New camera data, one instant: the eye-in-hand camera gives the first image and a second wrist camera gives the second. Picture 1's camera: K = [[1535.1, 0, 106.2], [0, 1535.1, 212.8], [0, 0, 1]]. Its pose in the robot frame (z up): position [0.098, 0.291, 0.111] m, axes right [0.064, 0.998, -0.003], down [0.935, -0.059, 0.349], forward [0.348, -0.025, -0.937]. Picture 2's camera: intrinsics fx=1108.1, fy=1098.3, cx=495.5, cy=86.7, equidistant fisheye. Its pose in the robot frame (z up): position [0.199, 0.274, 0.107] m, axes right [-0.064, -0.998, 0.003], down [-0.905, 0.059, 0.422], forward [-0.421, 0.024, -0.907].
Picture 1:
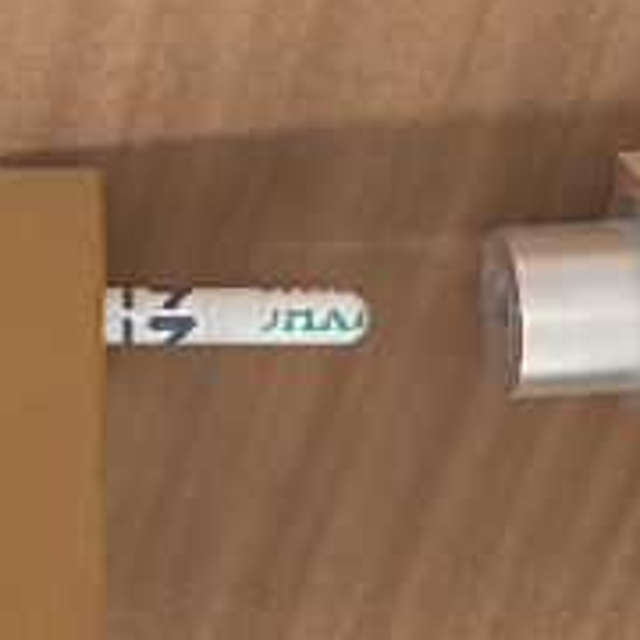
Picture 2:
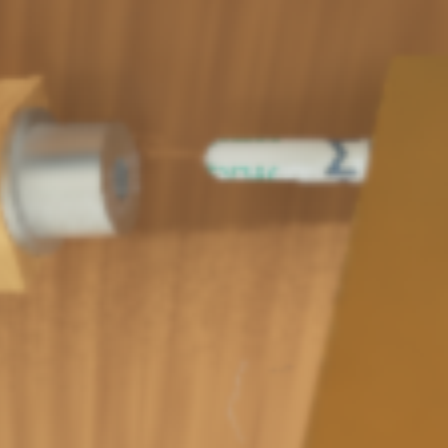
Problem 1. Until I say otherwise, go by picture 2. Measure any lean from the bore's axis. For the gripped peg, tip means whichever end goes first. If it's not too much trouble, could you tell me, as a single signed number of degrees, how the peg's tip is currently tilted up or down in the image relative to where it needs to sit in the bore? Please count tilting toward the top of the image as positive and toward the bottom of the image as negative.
+3°
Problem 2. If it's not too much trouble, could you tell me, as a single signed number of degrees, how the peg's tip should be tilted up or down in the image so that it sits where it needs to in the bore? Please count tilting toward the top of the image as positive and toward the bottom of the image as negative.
-3°
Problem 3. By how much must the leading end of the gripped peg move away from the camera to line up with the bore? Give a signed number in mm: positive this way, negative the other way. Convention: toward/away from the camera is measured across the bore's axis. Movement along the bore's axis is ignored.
-1.6
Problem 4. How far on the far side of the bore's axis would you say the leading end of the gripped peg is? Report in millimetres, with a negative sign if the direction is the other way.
+1.6
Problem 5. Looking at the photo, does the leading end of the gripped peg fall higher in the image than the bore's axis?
yes
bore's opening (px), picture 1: (501, 312)
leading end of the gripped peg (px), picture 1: (367, 316)
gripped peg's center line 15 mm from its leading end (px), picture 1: (165, 316)
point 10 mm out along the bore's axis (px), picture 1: (363, 320)
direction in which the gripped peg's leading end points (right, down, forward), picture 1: [1.00, 0.00, 0.00]
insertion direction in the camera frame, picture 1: [1.00, -0.06, -0.03]
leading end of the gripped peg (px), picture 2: (207, 159)
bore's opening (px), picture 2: (120, 178)
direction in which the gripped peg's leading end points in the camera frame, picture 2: [-1.00, 0.00, 0.00]
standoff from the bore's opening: 9.3 mm
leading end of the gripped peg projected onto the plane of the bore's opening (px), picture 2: (125, 162)
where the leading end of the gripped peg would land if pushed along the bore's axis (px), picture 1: (494, 309)
